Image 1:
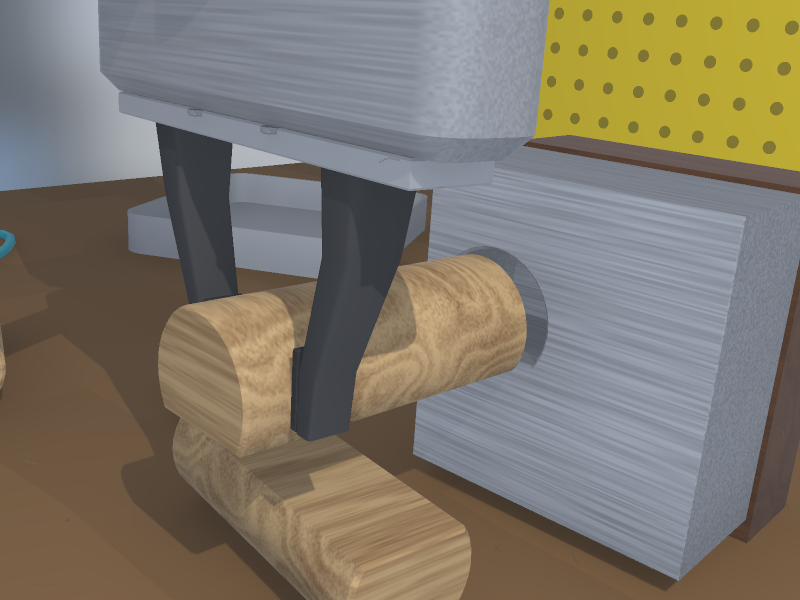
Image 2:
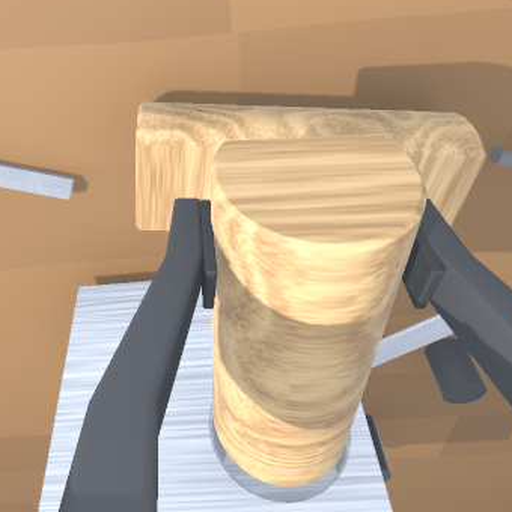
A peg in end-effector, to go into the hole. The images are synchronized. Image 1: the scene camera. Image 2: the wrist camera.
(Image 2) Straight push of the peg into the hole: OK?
No. Tilt the peg's tail end 4.9° to the left, pivoting on its tip. Then push it straight in.
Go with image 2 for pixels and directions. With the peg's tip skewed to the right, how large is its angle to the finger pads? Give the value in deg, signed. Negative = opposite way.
+3.4
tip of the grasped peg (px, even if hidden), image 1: [478, 318]
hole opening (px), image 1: [489, 314]
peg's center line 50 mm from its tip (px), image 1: [359, 348]
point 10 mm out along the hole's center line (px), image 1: [470, 320]
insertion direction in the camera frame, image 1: [0.67, -0.19, 0.72]
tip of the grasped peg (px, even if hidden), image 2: [278, 414]
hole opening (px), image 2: [277, 422]
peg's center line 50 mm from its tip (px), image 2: [292, 321]
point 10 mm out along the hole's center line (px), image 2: [277, 407]
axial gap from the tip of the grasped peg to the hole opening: 5.7 mm
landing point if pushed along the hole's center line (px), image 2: [278, 422]
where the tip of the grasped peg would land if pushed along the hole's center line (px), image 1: [488, 314]
